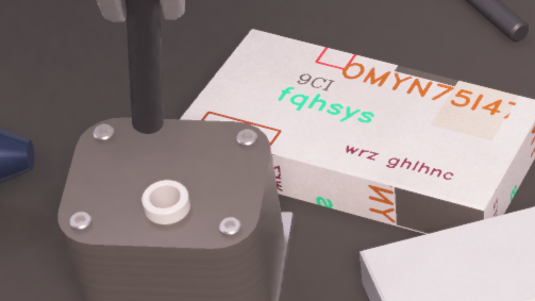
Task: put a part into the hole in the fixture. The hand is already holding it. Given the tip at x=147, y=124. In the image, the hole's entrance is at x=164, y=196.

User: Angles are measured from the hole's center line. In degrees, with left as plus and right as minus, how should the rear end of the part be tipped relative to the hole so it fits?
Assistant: +7°
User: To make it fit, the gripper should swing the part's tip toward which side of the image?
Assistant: Right
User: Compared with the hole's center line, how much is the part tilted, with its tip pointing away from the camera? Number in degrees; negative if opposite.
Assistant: 4
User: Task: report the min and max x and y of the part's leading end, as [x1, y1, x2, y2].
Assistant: [135, 115, 159, 133]
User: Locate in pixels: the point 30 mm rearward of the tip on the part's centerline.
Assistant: x=143, y=17
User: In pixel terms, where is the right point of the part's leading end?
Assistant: x=159, y=123
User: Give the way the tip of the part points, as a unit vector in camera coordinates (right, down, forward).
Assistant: [-0.16, 0.59, 0.79]
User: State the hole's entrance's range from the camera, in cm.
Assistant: 36.2 cm
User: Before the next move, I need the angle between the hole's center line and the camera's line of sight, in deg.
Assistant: 42 degrees
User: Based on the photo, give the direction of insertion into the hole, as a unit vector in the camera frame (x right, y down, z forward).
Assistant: [-0.02, 0.61, 0.79]
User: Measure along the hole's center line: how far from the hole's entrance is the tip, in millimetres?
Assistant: 21.6 mm
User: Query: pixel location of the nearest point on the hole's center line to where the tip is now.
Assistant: x=147, y=124
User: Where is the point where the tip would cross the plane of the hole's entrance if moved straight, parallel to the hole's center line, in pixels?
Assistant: x=164, y=196
